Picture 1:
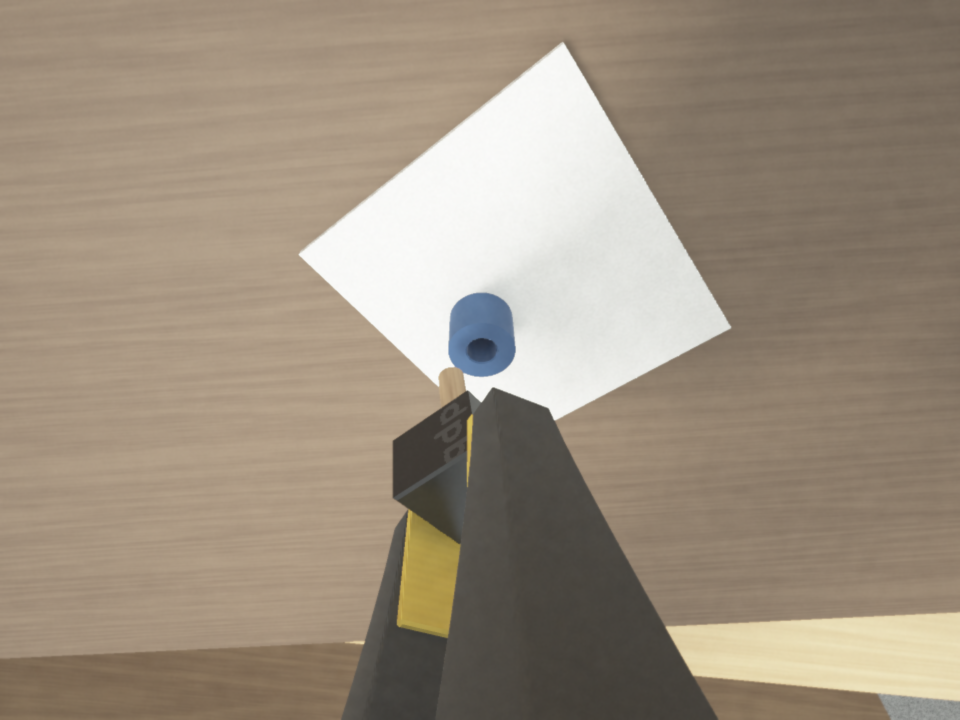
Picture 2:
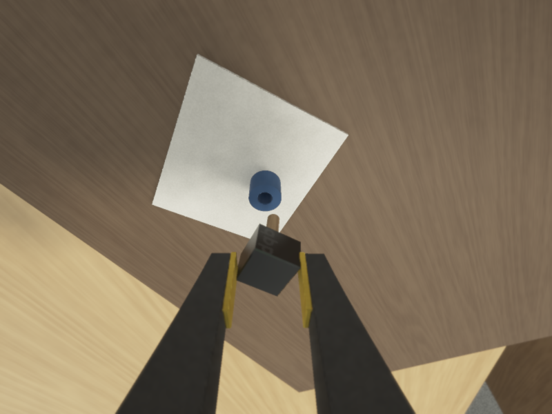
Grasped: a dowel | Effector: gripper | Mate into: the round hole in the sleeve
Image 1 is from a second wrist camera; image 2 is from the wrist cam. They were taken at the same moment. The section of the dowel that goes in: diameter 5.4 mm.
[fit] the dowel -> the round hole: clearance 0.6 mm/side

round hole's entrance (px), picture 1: (481, 351)
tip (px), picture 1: (450, 376)
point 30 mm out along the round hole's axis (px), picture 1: (484, 453)
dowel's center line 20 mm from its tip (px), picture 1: (460, 443)
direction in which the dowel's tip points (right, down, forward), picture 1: [-0.13, -0.58, 0.80]
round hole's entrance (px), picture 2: (265, 198)
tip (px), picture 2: (273, 218)
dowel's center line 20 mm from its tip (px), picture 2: (269, 248)
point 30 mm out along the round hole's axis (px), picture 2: (263, 247)
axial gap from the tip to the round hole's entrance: 7.3 mm
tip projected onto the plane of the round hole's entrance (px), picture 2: (273, 208)
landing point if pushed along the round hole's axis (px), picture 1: (451, 354)
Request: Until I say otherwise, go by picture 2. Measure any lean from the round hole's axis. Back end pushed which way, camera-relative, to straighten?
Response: Away from the camera.
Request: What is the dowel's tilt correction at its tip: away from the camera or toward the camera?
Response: The tip needs 5° toward the camera.
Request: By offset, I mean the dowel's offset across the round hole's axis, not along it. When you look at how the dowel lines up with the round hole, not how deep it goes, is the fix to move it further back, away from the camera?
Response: No
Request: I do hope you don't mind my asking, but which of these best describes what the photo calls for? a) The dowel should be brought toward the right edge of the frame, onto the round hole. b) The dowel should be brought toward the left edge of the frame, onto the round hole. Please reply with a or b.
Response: b
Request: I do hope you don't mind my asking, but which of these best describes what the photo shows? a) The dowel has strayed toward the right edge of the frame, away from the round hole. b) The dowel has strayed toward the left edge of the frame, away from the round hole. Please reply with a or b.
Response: a
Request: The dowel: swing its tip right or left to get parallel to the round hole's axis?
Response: left
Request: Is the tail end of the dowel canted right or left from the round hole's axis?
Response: left
